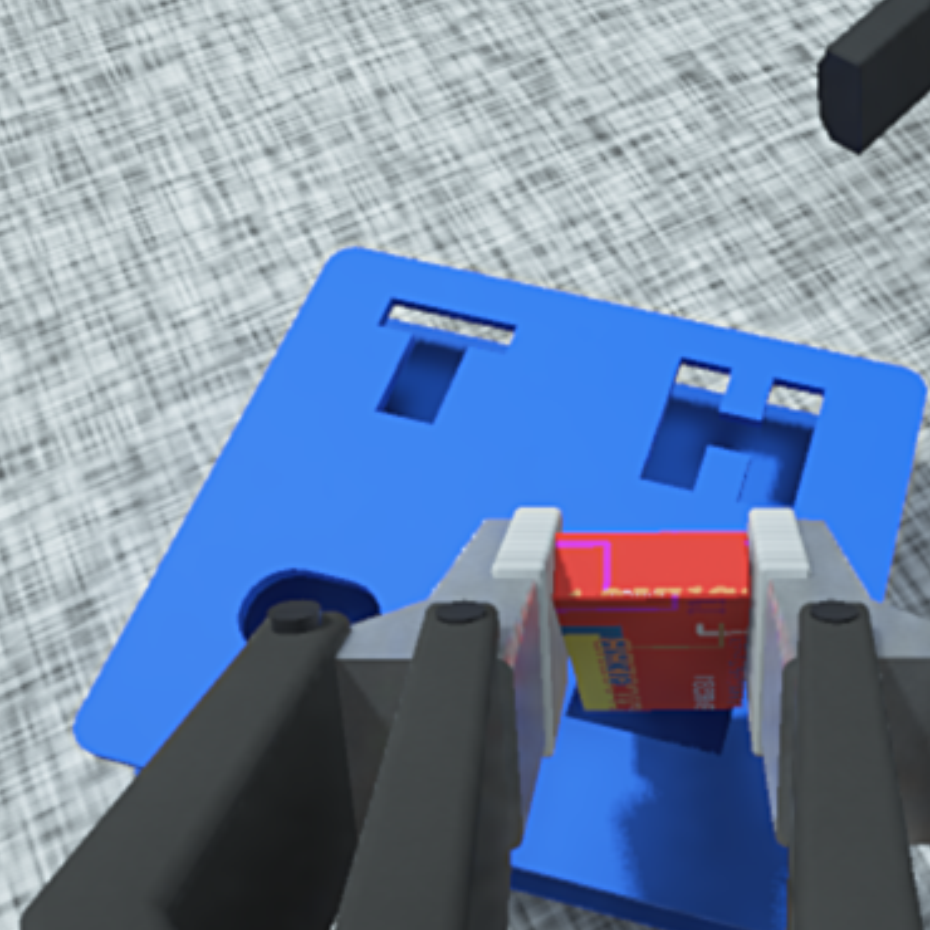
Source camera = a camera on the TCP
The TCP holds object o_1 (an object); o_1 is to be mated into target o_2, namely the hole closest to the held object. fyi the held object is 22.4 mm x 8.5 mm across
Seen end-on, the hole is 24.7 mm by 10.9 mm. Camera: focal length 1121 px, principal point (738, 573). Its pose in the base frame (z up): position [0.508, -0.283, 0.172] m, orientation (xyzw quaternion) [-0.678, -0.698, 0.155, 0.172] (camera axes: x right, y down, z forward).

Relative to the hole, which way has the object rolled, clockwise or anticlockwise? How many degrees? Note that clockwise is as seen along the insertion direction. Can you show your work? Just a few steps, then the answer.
Across its tip, its midline runs from (586, 683) to (741, 680)
Matched to the hole, that would run from (589, 663) to (739, 700)
So it's rolled about 16° anticlockwise
Final answer: Anticlockwise, 16°
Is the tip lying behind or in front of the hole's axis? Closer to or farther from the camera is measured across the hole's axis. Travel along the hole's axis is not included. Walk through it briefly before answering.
Tip at (664, 681), hole at (652, 703)
Gap along the axis ≈ 11.8 mm
Pushed straight in, it lands at (666, 710)
Its miss has a component of 8.3 px toward the viewer
Scale that way ≈ 6.16 px/mm
Offset = 8.3 / 6.16 = 1.3 mm
Final answer: In front
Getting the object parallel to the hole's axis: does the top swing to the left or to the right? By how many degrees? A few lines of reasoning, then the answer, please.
Tip at (664, 681)
30 mm back along its center line: (654, 591)
If it were straight, that would be at (656, 591)
The difference has a component of 2.4 px to the left
At about 8.35 px/mm, that's 2.4 / 8.35 = 0.3 mm
Its top leans asin(0.3 / 30) = 1° that way, so its tip points to the right
Final answer: Right, 1°
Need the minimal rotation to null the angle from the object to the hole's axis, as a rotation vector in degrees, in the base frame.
[-1, 0, 0]
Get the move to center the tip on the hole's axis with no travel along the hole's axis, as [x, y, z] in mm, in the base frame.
[-1.0, -2.3, 0.0]
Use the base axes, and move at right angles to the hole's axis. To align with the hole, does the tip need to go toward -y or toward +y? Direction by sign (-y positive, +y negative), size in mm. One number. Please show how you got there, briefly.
Move to the right ≈ -2.1 mm, along [-0.14, 0.99, 0.00]
Move away from the viewer ≈ 1.3 mm, along [-0.99, -0.14, 0.00]
y: -2.1 × 0.99 + 1.3 × -0.14 = -2.3 mm
Final answer: 2.3
